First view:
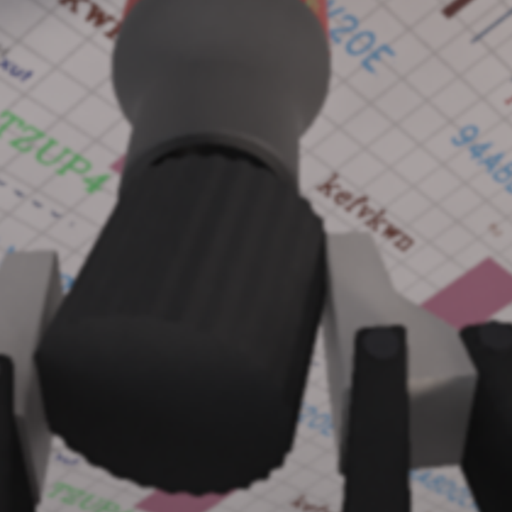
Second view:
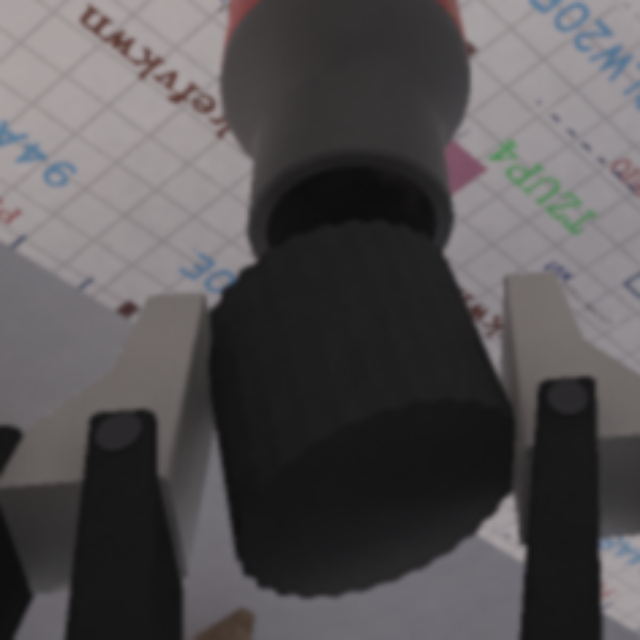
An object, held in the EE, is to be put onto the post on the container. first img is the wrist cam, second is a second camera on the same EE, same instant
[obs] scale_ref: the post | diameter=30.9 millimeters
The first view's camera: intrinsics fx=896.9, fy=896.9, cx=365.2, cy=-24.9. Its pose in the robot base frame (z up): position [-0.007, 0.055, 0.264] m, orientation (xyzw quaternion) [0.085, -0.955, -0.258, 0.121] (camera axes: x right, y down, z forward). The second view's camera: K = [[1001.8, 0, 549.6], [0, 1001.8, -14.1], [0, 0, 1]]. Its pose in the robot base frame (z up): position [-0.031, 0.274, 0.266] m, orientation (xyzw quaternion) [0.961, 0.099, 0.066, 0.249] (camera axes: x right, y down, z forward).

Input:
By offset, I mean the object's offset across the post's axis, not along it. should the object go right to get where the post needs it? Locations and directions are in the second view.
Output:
yes
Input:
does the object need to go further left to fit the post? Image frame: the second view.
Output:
no
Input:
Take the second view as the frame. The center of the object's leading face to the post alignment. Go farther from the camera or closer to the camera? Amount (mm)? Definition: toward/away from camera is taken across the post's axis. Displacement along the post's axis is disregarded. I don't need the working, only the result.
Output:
Closer, 3.5 mm
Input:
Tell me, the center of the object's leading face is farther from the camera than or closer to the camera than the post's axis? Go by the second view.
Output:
Farther
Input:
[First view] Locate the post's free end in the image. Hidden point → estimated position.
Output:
x=209, y=200
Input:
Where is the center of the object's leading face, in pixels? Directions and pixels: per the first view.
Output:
x=223, y=243
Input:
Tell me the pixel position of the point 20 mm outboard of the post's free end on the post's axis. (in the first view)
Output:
x=200, y=295
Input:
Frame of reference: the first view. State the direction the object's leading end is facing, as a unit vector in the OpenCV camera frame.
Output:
[0.13, -0.47, 0.87]
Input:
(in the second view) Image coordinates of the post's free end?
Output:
x=352, y=230
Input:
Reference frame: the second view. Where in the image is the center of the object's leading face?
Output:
x=333, y=315
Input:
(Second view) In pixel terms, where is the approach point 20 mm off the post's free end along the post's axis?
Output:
x=356, y=336
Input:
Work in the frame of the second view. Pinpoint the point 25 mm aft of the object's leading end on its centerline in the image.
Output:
x=379, y=470
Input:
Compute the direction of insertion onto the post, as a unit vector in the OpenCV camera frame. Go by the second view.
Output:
[-0.19, -0.51, 0.84]
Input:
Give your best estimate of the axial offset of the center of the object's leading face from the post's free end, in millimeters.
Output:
13.0 mm
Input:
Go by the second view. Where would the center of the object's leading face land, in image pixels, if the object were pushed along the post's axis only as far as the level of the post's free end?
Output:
x=333, y=248
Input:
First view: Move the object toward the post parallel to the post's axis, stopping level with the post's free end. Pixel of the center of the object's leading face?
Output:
x=227, y=185
